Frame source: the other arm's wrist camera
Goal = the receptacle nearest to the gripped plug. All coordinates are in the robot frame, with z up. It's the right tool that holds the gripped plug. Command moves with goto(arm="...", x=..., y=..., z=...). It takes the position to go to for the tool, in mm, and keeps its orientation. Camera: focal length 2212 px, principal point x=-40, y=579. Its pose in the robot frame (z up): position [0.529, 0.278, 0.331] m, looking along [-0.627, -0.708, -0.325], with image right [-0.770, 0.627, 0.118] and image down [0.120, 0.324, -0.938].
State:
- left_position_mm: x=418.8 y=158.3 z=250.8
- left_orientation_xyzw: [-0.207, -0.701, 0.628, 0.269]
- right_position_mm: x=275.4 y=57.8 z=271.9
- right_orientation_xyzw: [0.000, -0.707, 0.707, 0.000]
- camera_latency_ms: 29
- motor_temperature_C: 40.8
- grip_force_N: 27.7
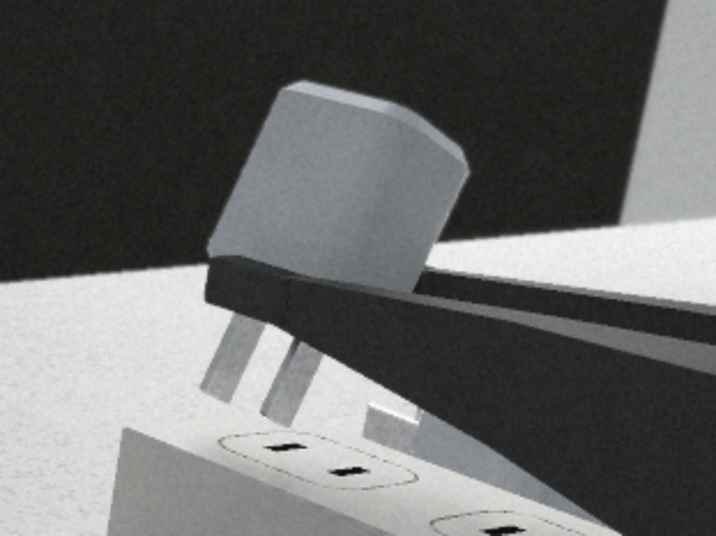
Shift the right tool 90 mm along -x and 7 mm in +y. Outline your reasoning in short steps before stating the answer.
Now at x=275.4 y=57.8 z=271.9
Move by x=-90.0 y=7.0 z=0.0
x: 275.4 - 90.0 = 185.4
y: 57.8 + 7.0 = 64.8
z: 271.9 + 0.0 = 271.9
So: goto(arm="right", x=185.4, y=64.8, z=271.9)

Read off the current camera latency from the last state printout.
29 ms
